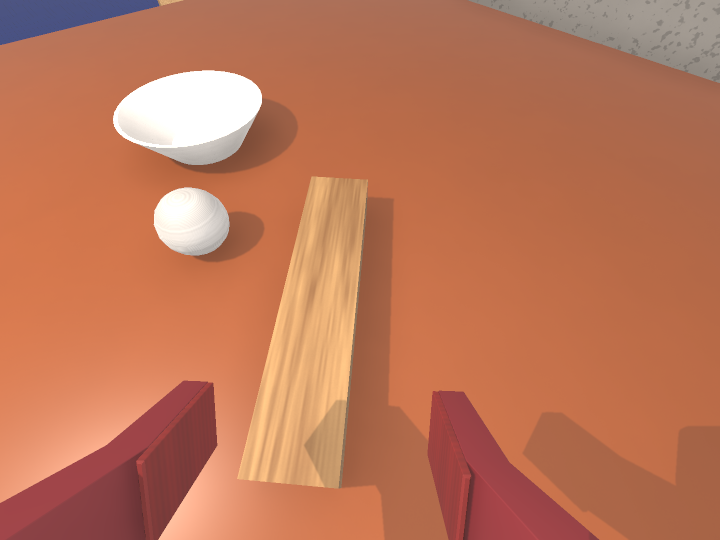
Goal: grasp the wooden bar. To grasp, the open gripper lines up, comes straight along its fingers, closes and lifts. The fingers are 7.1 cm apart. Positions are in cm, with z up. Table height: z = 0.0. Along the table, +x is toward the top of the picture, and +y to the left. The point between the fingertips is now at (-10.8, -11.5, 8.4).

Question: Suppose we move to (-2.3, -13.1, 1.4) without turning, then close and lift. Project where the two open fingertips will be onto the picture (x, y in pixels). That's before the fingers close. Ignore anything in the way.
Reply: (311, 294) and (418, 298)

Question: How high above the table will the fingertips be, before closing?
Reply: 1.4 cm

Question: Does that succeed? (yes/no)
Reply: no

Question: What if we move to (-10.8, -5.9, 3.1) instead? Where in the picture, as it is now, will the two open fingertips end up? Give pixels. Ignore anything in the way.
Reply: (138, 434) and (289, 440)

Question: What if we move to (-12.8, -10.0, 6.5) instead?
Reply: (176, 487) and (381, 496)

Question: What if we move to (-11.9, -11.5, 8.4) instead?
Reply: (207, 451) and (433, 461)

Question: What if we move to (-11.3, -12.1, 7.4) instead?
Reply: (239, 432) and (441, 441)
